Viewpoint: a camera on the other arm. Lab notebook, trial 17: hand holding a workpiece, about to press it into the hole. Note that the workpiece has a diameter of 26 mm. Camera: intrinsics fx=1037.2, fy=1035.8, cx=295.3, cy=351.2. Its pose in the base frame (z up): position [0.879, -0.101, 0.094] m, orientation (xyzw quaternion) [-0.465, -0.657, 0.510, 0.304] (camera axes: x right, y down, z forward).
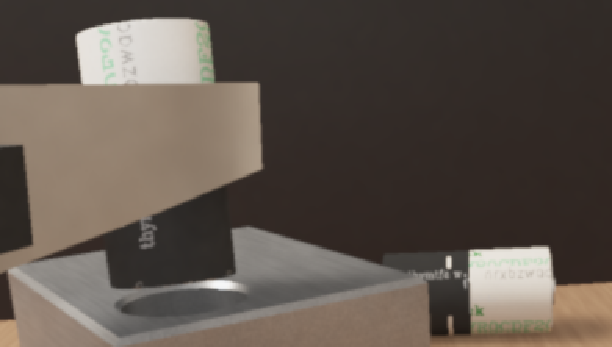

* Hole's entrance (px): (184, 298)
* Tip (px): (174, 280)
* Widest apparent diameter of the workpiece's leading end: 127 px
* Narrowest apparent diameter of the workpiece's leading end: 10 px
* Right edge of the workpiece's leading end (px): (236, 273)
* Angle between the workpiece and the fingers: 94 deg
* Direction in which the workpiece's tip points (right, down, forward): [0.10, 0.98, 0.16]
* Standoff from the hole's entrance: 4.6 mm
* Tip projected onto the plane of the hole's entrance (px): (176, 302)
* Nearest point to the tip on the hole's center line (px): (181, 276)
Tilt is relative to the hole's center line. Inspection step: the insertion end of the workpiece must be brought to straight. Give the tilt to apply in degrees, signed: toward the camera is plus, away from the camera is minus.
-8°
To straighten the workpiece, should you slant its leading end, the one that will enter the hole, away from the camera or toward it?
away
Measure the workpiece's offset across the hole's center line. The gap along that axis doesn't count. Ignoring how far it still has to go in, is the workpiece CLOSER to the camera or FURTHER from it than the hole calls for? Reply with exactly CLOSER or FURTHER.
CLOSER
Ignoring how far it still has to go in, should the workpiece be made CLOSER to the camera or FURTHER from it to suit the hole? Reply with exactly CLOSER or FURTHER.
FURTHER
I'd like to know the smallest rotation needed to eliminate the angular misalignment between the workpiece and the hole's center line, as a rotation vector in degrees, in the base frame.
[-5, 7, 0]
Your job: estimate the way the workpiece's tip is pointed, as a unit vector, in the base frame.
[0.11, 0.08, -0.99]
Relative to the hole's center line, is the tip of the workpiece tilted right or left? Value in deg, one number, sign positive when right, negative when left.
1
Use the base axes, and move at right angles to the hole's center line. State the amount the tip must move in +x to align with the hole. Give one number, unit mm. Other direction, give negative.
-3.4
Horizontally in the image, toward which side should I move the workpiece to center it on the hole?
The right.
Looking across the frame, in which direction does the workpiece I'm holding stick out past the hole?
To the left.
